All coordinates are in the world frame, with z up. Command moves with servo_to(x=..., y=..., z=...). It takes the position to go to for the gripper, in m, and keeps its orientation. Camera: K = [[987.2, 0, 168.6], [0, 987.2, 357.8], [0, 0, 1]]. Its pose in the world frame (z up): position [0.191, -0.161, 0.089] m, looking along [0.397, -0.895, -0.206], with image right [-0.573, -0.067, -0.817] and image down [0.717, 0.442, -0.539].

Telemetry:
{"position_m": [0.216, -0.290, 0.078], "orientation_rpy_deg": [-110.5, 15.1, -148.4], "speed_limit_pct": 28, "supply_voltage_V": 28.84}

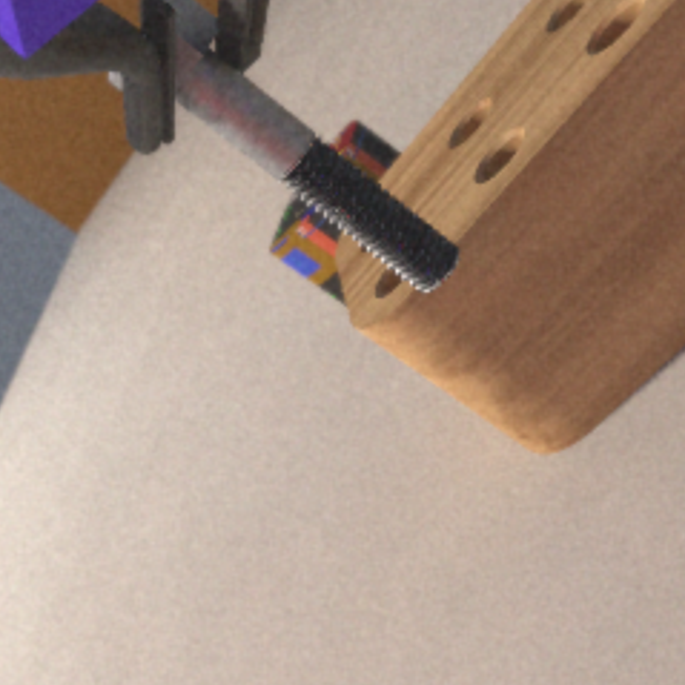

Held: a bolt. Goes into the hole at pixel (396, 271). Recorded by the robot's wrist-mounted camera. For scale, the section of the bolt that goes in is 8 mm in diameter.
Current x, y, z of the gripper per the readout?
[0.216, -0.290, 0.078]
